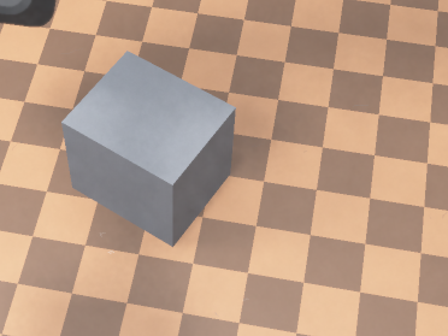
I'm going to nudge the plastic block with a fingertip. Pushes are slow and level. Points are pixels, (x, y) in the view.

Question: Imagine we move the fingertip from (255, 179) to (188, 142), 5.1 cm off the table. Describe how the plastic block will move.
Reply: It slides along with almost no turn.
